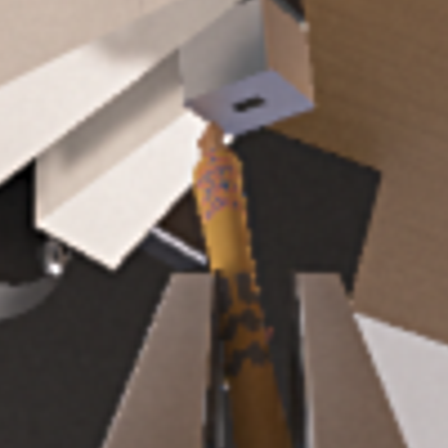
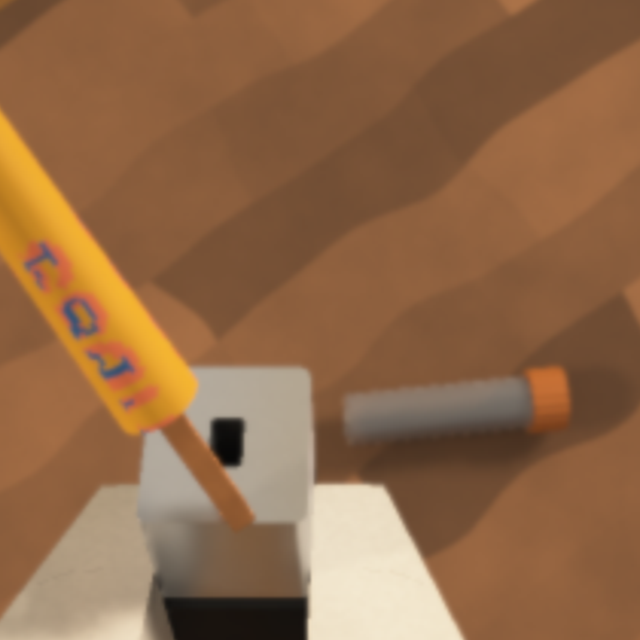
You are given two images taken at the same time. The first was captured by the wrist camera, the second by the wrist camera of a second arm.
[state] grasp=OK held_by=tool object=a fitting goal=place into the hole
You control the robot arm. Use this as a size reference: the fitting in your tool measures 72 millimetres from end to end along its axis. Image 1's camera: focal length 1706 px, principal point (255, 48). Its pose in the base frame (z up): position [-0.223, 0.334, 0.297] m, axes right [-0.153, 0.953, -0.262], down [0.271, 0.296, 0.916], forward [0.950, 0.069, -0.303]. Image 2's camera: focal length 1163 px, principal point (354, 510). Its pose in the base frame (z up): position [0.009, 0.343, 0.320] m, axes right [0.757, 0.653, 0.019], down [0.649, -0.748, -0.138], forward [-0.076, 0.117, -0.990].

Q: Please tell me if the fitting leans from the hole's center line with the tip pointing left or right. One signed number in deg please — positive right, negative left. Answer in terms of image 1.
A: -3

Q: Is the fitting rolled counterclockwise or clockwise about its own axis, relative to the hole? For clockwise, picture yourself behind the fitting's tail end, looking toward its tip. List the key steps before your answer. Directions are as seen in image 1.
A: Across its tip, its midline runs from (203, 130) to (215, 135)
Matched to the hole, that would run from (205, 127) to (213, 137)
So it's rolled about 27° counterclockwise
Answer: Counterclockwise

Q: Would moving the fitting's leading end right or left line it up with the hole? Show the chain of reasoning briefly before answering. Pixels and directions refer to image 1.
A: Tip at (209, 132), hole at (248, 104)
Gap along the axis ≈ 1.2 mm
Pushed straight in, it lands at (208, 125)
Its miss has a component of 41.4 px left
Scale that way ≈ 7.55 px/mm
Offset = 41.4 / 7.55 = 5.5 mm
Answer: Right

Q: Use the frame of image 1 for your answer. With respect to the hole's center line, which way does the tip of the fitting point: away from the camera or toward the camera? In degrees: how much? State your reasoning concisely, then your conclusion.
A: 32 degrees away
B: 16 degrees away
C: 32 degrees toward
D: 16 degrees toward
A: If it were straight, the fitting would be seen about 61° from end-on
It's seen about 29° from end-on
Its tail end leans 61 - 29 = 32° toward the camera, so its tip points away from the camera
Answer: A

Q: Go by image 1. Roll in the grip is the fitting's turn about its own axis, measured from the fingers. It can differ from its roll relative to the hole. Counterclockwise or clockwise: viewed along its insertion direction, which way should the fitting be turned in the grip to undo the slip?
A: It should be turned counterclockwise in the grip.

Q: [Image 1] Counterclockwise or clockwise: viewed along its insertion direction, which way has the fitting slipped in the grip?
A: It has slipped clockwise in the grip.

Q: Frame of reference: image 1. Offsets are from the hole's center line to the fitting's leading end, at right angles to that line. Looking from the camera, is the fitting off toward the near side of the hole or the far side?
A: Far side

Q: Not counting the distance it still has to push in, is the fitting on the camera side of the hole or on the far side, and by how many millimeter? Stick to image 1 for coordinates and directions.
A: On the far side, 4.6 mm.
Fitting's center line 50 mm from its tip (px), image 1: (247, 356)
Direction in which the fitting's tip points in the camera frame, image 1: [-0.11, -0.43, 0.89]
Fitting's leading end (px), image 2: (239, 514)
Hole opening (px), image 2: (226, 442)
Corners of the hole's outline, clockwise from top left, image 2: (212, 419), (243, 419), (240, 465), (209, 465)
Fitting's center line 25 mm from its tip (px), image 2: (23, 213)
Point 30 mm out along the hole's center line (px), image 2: (172, 110)
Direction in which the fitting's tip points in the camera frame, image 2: [0.45, 0.70, 0.56]
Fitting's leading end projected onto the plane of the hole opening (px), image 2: (240, 523)
